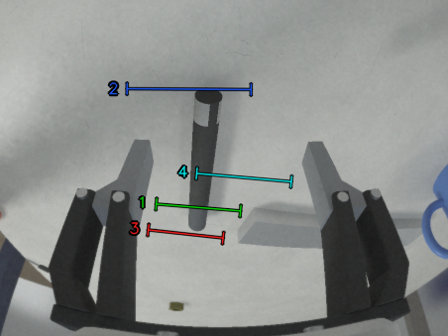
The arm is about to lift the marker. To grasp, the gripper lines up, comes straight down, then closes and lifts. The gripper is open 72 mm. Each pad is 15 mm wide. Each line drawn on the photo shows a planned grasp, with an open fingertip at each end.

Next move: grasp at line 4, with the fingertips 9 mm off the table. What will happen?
A finger hits the marker on the way in.
